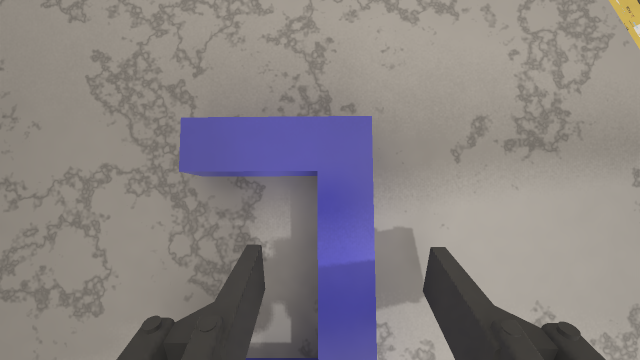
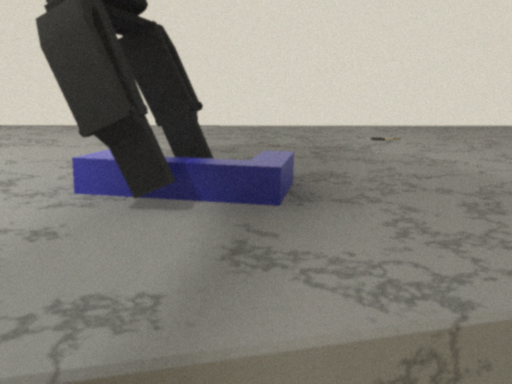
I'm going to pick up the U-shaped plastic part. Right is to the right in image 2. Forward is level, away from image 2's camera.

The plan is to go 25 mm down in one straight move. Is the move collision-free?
No
